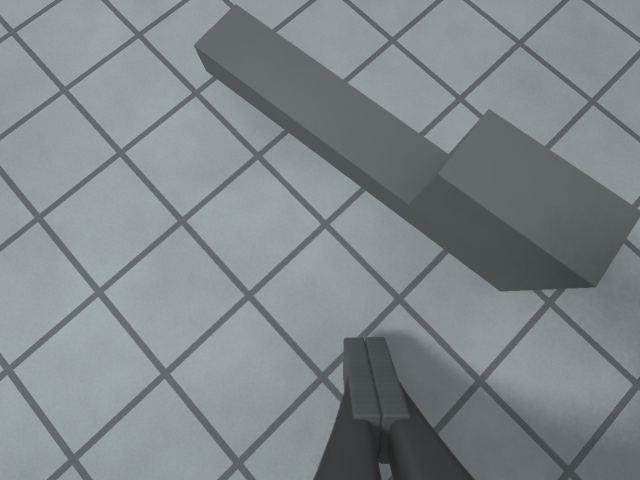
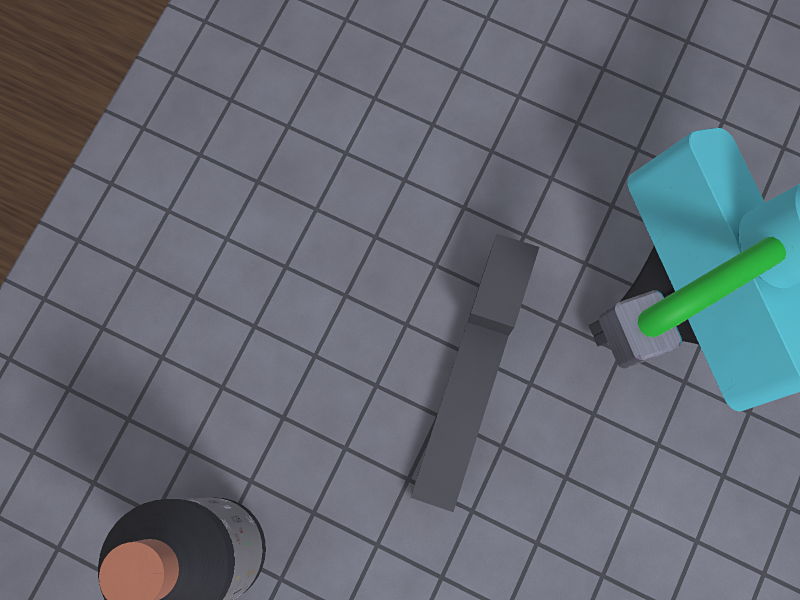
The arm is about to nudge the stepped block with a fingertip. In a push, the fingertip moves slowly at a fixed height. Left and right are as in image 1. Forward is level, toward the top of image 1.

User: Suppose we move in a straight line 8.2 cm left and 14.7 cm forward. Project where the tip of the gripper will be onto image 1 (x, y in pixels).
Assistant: [173, 17]

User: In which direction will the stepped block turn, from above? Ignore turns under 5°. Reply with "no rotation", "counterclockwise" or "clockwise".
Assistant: no rotation

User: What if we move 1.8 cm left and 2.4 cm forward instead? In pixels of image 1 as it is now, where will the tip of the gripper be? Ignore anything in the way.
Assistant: [315, 290]
